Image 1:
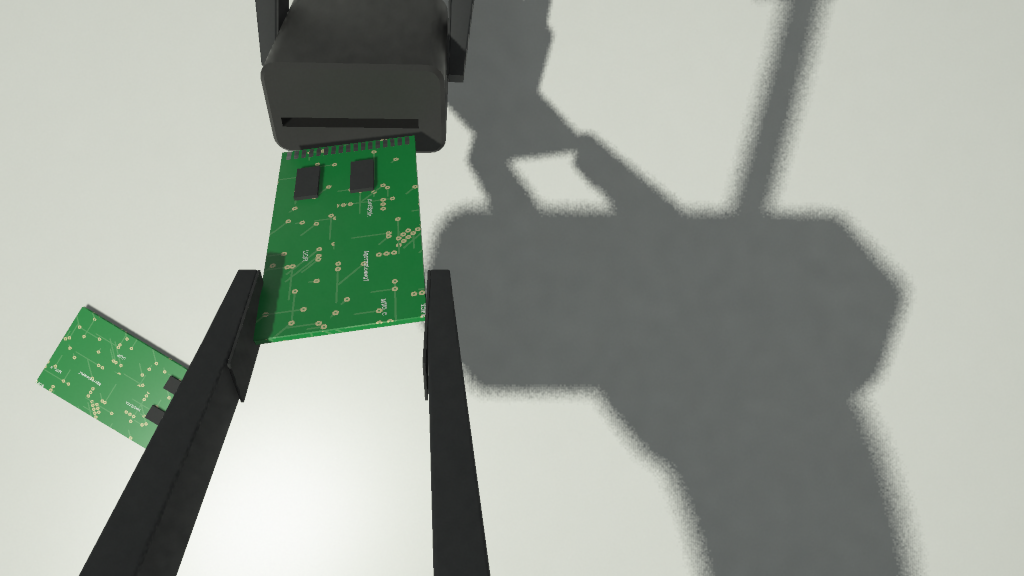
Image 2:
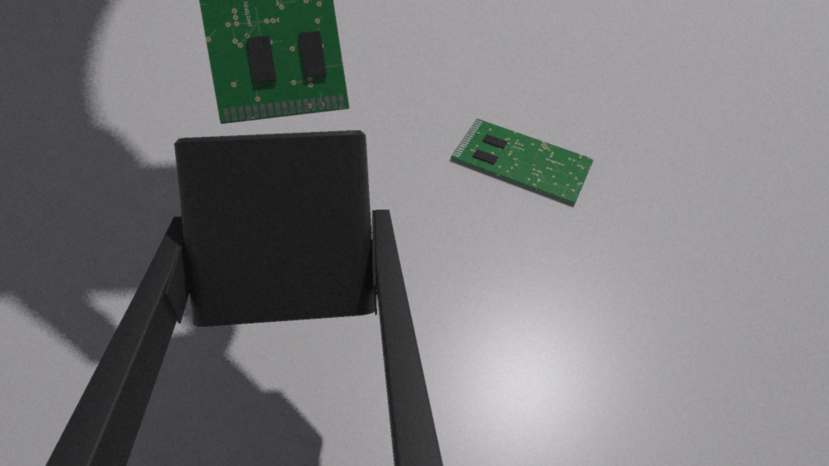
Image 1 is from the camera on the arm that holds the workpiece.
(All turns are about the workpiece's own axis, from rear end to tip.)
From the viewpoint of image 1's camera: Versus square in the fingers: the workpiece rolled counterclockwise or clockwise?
counterclockwise
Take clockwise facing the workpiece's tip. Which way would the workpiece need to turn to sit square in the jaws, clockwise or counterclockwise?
counterclockwise
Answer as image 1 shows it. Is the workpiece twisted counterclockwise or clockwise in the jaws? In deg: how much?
6.1 degrees counterclockwise
